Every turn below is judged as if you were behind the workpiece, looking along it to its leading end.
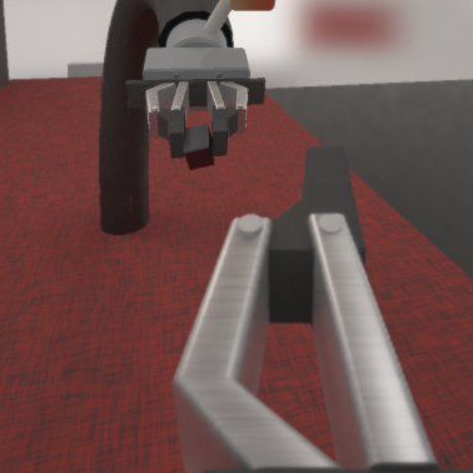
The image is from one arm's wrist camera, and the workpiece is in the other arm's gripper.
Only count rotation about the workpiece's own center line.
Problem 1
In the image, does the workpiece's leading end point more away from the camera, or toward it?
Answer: Toward
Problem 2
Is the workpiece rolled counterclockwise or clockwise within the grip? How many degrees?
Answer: 13° clockwise
